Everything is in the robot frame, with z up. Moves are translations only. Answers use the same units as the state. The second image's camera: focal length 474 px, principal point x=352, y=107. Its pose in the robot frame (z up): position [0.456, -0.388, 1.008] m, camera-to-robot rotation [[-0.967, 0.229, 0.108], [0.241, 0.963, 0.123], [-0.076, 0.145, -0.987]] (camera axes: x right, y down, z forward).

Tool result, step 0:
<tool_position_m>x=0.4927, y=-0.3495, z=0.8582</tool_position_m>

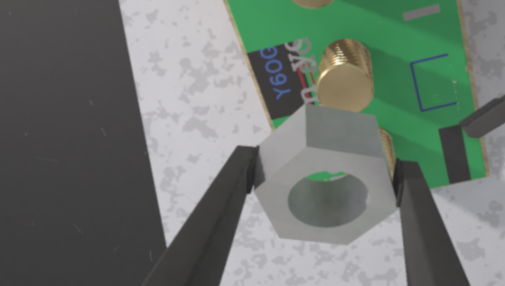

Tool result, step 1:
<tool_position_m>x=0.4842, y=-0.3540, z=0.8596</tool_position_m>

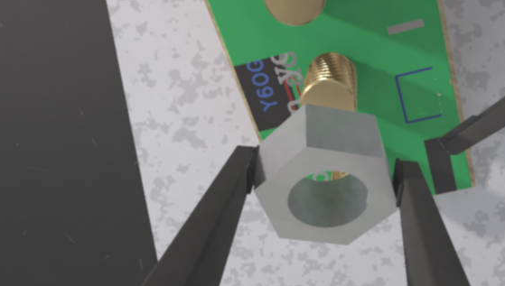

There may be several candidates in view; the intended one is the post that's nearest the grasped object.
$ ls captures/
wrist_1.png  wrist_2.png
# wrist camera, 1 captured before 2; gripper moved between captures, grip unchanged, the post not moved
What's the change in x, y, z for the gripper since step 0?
x=-0.0085, y=-0.0045, z=0.0014

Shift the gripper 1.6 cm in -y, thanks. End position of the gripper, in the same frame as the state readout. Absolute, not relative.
x=0.4842, y=-0.3700, z=0.8596

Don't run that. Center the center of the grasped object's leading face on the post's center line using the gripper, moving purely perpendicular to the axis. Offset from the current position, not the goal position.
x=0.0016, y=0.0010, z=-0.0003
